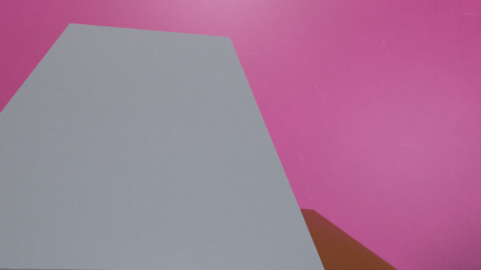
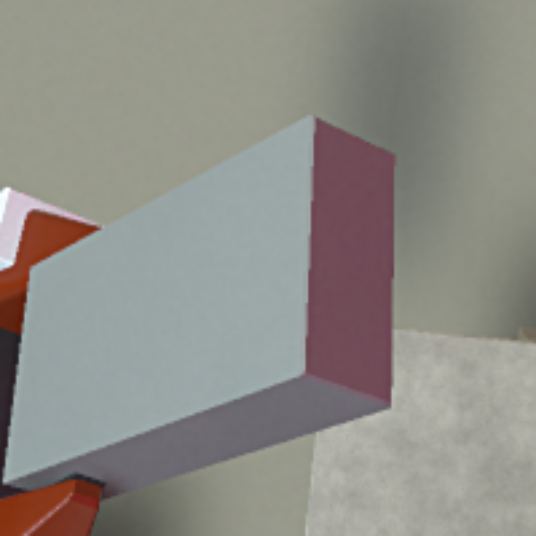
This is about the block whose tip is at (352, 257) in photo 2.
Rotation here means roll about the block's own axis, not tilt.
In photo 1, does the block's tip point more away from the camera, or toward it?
Away

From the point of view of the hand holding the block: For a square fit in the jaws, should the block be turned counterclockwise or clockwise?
Counterclockwise

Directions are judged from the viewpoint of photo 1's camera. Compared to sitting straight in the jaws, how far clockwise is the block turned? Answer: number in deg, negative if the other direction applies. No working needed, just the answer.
+6

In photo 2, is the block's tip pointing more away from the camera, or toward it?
Toward

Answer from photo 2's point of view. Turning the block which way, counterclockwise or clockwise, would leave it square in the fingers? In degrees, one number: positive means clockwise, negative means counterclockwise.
+6
